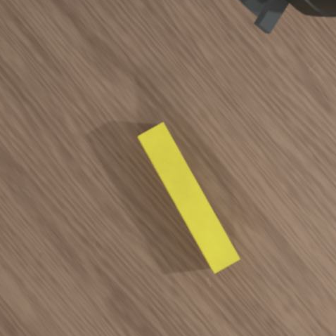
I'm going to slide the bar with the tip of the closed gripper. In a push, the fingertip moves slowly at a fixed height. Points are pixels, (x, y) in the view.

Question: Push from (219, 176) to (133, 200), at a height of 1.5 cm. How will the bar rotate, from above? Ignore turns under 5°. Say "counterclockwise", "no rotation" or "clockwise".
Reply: counterclockwise
